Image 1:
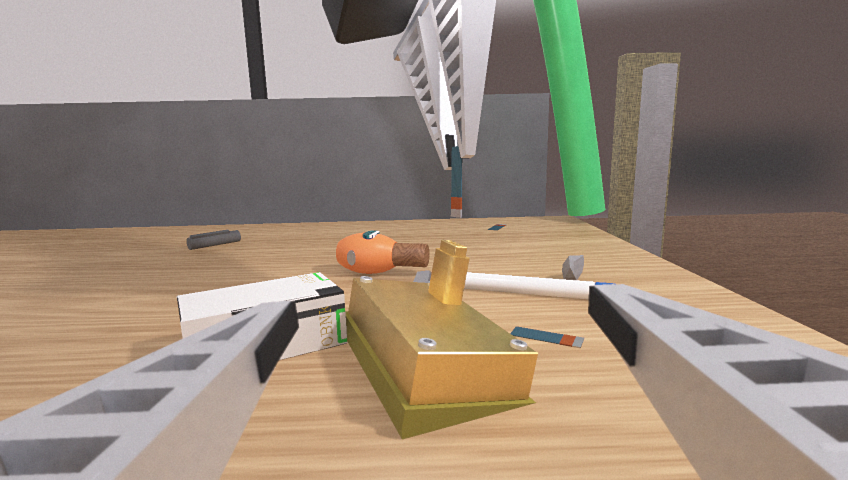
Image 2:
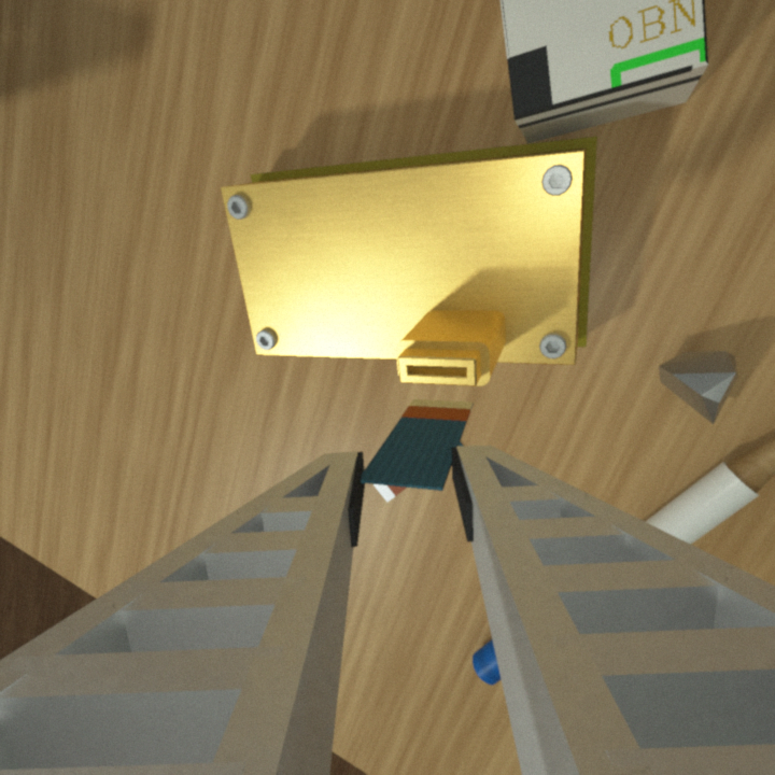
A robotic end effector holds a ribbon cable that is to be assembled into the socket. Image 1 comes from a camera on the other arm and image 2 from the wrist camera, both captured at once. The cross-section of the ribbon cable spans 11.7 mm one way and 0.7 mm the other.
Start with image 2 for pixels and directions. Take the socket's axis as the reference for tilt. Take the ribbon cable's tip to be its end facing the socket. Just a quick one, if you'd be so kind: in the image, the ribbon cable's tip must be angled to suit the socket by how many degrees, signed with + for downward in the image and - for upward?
-8°
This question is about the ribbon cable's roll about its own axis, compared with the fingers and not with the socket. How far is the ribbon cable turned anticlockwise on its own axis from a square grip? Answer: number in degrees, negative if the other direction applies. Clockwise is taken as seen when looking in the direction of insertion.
-2
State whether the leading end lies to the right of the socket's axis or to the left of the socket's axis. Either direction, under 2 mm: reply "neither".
right
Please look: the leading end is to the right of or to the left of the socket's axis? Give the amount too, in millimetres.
right, 4.7 mm
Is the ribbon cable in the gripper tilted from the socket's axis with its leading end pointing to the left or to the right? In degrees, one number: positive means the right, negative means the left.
-4
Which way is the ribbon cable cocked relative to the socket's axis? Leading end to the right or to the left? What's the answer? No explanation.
left
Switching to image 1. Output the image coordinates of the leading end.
[456, 217]
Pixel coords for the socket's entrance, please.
[454, 243]
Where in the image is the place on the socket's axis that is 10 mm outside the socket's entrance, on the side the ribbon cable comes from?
[457, 223]
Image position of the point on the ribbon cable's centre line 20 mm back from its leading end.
[456, 177]
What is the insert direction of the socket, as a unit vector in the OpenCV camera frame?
[-0.16, 0.98, 0.14]
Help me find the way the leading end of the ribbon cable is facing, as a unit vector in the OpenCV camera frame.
[-0.01, 0.99, 0.10]
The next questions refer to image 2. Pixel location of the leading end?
[442, 402]
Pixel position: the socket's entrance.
[436, 371]
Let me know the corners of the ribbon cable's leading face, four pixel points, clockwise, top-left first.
[413, 399], [472, 402], [472, 405], [413, 402]
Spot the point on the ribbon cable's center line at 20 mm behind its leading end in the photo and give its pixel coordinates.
[422, 441]
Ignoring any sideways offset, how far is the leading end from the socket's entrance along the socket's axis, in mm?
12.6 mm
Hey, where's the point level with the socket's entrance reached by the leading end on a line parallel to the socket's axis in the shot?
[457, 376]
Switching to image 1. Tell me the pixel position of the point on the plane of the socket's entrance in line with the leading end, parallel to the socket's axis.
[451, 241]
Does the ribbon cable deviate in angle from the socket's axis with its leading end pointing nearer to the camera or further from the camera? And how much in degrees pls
nearer, 1°
